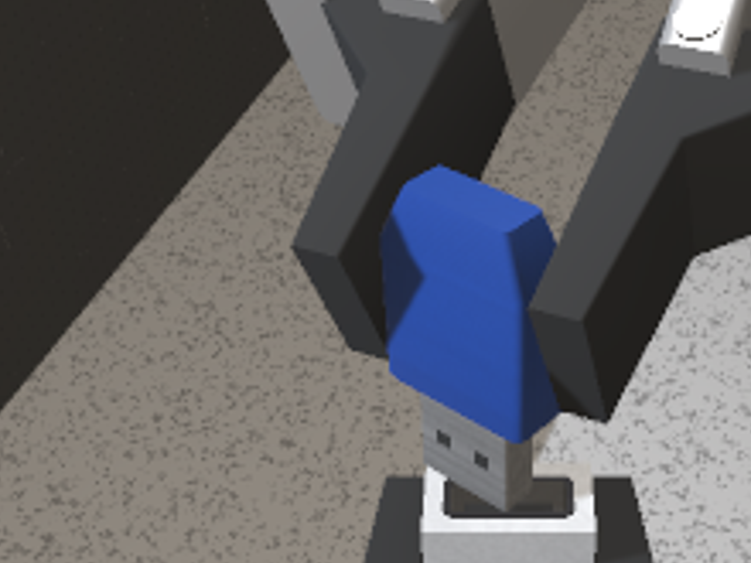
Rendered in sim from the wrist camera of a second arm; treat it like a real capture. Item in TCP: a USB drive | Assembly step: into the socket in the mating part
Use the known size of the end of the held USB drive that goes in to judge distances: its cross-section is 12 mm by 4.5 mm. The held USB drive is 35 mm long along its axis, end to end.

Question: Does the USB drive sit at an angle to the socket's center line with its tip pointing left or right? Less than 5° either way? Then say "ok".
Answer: ok

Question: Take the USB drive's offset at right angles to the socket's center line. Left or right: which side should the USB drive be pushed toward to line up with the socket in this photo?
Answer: right

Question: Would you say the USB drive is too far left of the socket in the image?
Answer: Yes

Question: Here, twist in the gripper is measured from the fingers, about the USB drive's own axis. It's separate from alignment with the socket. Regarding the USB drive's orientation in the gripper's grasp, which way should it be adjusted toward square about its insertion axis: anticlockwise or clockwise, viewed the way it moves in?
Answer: Anticlockwise

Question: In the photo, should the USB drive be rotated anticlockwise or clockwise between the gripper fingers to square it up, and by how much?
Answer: It should be rotated 15° anticlockwise between the fingers.

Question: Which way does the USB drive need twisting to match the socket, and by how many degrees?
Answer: Counterclockwise, 40°

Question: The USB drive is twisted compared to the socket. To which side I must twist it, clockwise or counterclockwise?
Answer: Counterclockwise

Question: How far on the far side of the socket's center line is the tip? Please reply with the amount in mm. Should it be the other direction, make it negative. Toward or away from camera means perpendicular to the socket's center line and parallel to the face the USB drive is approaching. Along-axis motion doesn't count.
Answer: 2.7

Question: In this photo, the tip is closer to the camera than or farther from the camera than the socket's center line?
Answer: farther

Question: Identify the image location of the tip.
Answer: (477, 478)

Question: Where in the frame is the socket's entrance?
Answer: (508, 496)

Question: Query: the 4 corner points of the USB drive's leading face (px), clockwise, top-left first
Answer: (422, 465), (450, 444), (532, 491), (506, 514)

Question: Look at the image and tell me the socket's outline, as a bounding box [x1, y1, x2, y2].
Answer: [450, 480, 567, 512]

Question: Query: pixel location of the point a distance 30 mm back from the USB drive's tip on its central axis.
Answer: (472, 246)

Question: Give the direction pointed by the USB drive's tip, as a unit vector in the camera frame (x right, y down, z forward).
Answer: [0.00, 0.79, 0.61]

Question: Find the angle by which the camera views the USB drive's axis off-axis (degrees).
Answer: 47°

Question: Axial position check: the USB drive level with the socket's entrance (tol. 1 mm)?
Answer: yes

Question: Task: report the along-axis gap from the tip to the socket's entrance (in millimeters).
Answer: 0.2 mm

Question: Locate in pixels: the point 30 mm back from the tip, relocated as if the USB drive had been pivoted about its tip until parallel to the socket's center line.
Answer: (472, 246)

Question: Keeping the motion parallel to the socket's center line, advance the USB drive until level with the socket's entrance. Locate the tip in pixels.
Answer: (477, 479)
